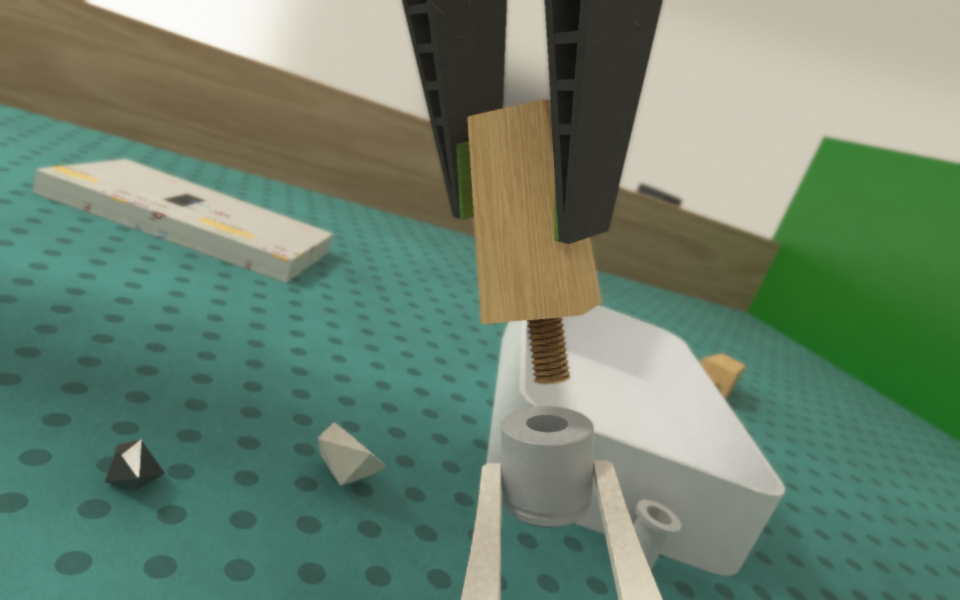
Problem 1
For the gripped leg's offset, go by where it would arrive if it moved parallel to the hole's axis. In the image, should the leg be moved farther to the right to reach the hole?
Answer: No
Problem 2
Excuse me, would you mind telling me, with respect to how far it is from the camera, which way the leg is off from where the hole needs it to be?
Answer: Too far from the camera
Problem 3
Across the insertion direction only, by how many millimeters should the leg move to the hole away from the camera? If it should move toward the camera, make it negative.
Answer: -2.2 mm
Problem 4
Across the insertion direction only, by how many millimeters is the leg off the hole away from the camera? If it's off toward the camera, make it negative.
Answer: +2.2 mm
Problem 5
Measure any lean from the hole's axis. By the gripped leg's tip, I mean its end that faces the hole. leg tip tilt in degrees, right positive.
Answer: 7
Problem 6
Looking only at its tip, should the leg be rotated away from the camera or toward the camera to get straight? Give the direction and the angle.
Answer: Away from the camera, 8°
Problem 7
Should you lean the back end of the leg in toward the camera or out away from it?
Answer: toward
